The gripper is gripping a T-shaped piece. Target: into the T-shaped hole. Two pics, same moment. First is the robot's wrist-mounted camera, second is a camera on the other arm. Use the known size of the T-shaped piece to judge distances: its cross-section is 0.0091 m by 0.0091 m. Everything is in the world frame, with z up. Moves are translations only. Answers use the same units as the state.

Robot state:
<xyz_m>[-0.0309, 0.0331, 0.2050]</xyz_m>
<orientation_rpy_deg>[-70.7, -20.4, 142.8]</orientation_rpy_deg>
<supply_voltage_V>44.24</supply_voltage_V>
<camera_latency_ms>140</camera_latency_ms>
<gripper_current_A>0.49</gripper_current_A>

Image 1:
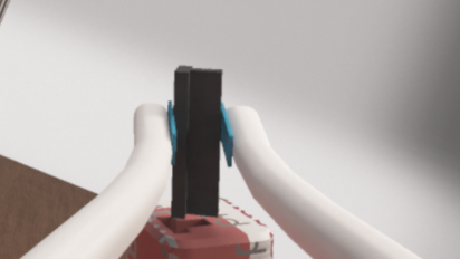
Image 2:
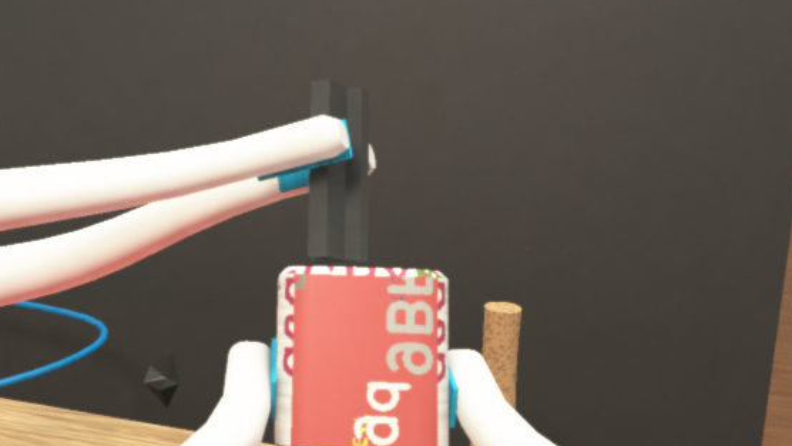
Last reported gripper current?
0.49 A
